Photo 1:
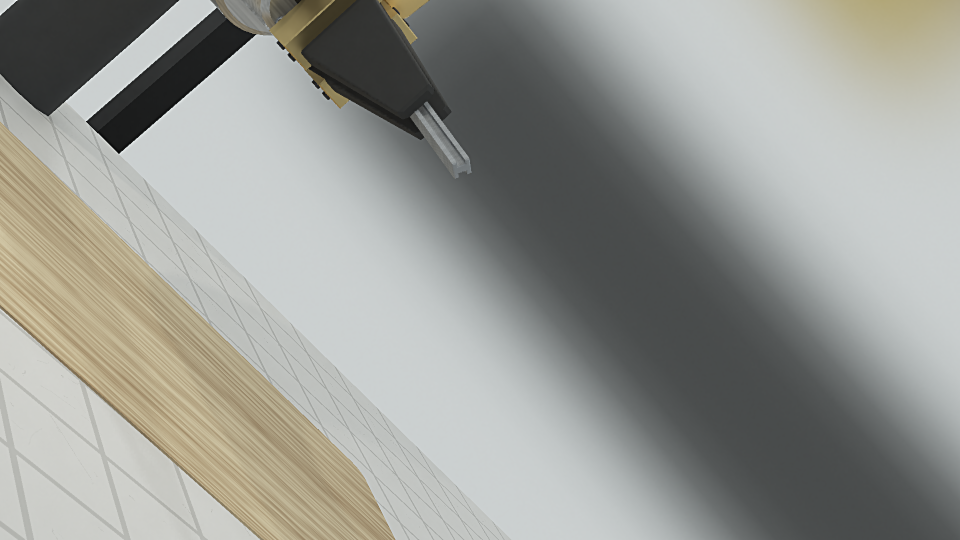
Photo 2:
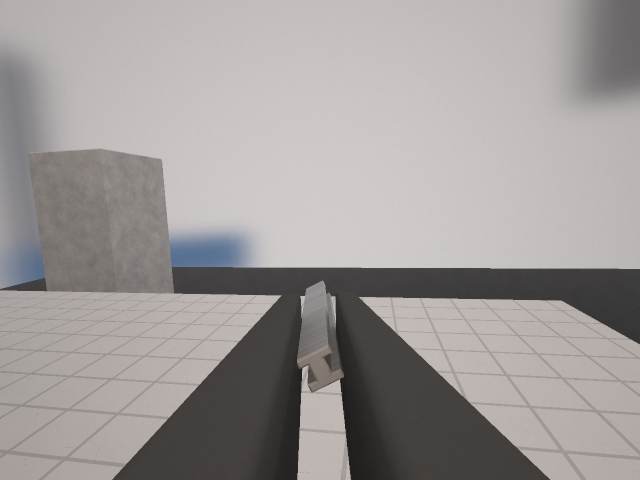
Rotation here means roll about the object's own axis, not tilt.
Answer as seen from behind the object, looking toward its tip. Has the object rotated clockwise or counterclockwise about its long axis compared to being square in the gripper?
Counterclockwise

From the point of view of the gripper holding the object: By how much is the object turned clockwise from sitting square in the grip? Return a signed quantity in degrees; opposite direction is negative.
-25
